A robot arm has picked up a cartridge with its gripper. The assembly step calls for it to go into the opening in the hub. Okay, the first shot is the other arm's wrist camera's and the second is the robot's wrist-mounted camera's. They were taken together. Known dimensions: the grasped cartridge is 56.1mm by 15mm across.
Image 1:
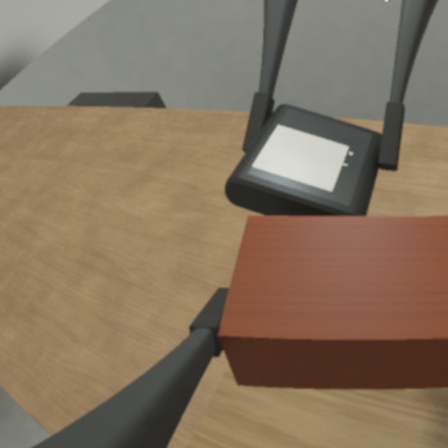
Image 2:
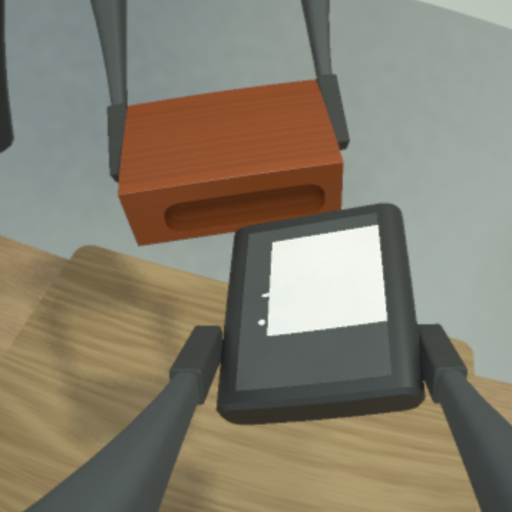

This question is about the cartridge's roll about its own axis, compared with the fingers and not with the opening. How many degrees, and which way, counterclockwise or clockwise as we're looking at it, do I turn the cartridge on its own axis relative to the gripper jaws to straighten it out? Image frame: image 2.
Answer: 14 degrees clockwise
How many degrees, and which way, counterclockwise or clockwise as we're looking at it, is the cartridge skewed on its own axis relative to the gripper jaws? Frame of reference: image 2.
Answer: 14 degrees counterclockwise
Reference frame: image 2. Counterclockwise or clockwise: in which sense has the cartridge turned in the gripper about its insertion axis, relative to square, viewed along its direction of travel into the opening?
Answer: Counterclockwise
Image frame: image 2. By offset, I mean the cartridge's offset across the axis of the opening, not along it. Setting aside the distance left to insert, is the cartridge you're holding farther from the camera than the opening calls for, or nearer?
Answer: Nearer
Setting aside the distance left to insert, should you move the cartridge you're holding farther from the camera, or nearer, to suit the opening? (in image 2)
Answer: Farther
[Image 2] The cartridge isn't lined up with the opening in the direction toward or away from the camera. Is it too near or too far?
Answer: Too near
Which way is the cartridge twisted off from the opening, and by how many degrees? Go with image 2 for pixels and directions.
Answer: Counterclockwise, 14°
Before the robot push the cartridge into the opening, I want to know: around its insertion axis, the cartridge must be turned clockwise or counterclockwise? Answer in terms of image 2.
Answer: Clockwise
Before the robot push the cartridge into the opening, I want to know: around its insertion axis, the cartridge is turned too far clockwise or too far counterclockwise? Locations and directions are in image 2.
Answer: Too far counterclockwise
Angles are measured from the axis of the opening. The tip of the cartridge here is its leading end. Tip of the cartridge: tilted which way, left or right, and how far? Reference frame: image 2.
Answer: 10° to the right
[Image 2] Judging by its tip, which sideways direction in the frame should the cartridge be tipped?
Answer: Left
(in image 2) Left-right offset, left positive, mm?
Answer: -23 mm
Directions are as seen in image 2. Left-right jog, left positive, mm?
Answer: 23 mm
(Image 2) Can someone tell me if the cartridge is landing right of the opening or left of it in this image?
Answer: It's landing right of it.
